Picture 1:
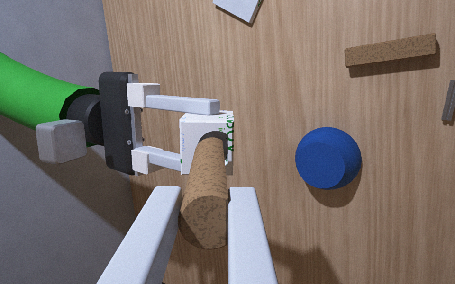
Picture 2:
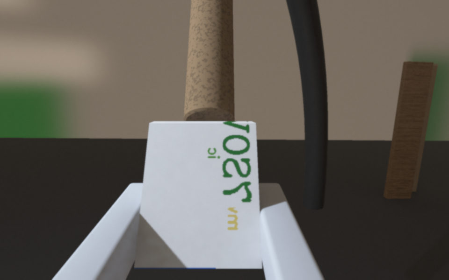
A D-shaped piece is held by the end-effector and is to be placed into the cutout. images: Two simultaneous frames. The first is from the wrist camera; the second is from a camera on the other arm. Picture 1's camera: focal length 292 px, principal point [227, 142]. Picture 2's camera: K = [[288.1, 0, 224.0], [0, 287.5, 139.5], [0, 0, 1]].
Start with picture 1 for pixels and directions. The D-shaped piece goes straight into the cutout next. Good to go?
No. Tilt the D-shaped piece's back end 2° to the left, pivoting on its leading end. Shift the D-shaped piece 2.4 mm to the right. Then push it straight in.
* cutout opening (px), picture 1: [215, 149]
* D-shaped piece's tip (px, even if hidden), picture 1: [212, 154]
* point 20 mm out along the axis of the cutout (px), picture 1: [215, 156]
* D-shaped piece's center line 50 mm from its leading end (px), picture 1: [211, 177]
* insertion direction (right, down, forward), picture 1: [0.00, -0.24, 0.97]
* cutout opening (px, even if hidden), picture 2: [207, 143]
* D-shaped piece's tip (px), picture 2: [209, 122]
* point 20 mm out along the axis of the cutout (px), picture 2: [208, 109]
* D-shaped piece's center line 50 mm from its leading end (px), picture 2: [211, 48]
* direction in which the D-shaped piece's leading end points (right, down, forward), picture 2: [0.00, 0.92, -0.40]
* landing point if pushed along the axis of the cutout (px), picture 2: [208, 141]
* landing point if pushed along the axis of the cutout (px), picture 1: [212, 150]
